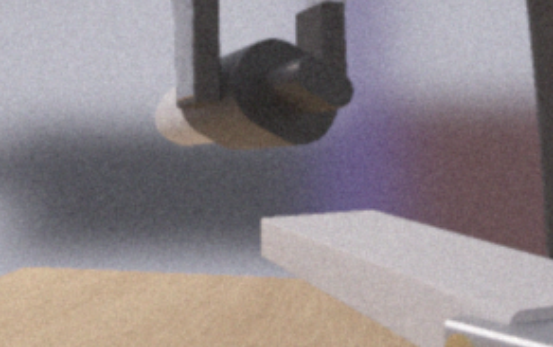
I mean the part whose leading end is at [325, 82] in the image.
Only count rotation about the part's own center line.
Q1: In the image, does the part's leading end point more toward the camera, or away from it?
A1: toward

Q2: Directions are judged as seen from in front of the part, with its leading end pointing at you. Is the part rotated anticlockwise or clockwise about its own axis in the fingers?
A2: clockwise

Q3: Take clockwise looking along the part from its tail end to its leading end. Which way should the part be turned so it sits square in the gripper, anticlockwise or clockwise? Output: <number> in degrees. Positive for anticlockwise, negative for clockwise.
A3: -28

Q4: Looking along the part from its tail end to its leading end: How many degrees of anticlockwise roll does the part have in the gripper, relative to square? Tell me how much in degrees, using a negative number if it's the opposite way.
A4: 28

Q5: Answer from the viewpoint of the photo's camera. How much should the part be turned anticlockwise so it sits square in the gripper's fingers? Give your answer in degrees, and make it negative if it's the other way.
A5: 28
